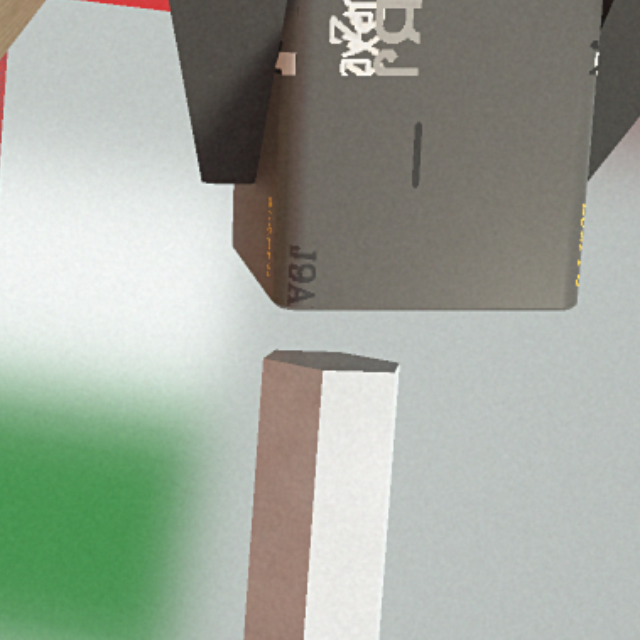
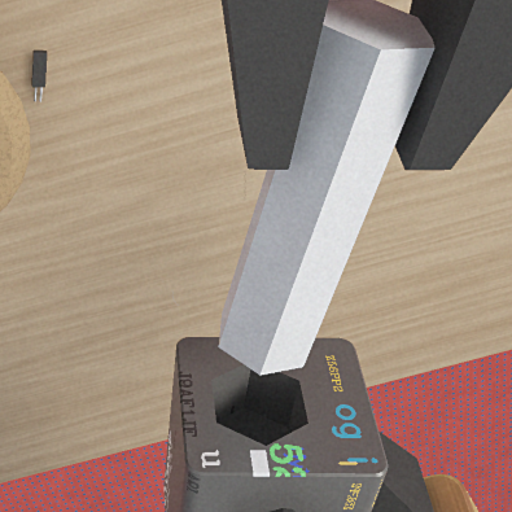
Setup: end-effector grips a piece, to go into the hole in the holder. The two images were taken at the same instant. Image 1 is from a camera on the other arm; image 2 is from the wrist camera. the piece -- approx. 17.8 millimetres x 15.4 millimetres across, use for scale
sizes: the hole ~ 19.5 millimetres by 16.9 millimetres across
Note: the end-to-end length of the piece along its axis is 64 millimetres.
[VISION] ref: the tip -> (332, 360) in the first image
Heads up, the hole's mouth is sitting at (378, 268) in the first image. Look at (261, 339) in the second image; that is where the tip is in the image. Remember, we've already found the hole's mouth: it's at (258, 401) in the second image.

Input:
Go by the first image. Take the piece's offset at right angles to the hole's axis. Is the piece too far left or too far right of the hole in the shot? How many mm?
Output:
Left, 5 mm
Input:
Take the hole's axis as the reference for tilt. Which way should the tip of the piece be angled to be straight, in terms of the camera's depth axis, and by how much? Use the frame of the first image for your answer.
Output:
Toward the camera, 9°
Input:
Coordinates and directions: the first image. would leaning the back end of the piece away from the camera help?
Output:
yes
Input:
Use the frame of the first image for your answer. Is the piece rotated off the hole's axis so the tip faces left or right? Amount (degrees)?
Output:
1° right
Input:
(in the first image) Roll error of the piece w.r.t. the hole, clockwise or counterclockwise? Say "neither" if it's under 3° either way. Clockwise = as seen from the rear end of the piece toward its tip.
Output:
Clockwise
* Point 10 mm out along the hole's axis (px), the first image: (374, 348)
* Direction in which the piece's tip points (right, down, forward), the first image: [0.06, -1.00, -0.04]
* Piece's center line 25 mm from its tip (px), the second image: (299, 234)
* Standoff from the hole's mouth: 12 mm
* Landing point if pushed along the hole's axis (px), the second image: (253, 379)
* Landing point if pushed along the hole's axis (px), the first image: (336, 267)
